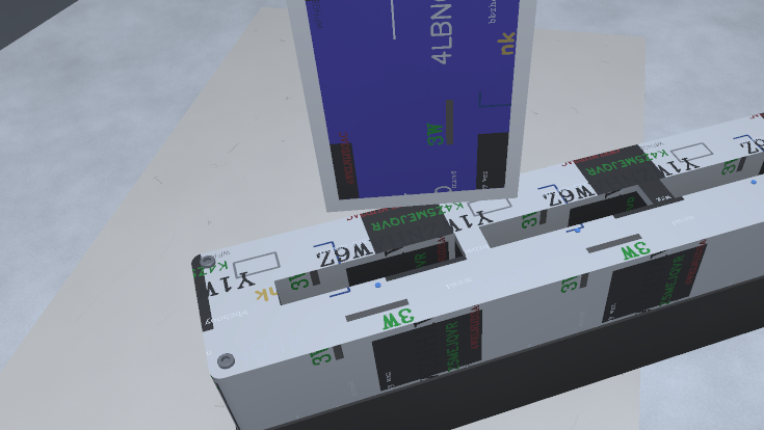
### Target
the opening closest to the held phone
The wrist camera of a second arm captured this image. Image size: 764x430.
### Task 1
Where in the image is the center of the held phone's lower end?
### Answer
[421, 195]
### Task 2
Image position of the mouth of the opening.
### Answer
[371, 267]
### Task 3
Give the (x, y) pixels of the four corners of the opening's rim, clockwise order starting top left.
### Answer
[273, 281], [454, 233], [465, 255], [280, 305]
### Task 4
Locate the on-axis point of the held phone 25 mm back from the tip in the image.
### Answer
[419, 133]
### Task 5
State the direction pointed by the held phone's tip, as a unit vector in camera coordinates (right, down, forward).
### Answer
[-0.02, 0.62, 0.79]
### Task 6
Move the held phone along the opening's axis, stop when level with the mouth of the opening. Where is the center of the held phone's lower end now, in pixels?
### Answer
[425, 243]
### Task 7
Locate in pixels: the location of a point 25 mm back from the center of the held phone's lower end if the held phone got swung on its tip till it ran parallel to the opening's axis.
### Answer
[417, 131]
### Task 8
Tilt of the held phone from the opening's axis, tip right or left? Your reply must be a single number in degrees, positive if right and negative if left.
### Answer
-1
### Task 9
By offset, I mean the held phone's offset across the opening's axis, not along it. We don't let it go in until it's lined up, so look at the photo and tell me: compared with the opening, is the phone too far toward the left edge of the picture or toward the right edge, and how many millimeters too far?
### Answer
Toward the right edge, 19.4 mm
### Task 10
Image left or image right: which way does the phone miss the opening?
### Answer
Image right
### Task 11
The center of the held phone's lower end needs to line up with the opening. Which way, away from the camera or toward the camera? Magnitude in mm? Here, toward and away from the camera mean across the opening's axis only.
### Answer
8.9 mm toward
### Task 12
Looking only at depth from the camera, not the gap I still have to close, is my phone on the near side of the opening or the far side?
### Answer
It's on the far side.
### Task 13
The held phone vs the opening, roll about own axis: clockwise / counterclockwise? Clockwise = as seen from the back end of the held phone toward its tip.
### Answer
Clockwise
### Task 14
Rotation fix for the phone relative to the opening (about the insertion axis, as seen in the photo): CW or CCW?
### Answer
CCW
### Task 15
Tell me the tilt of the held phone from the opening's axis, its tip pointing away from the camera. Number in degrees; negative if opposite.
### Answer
+2
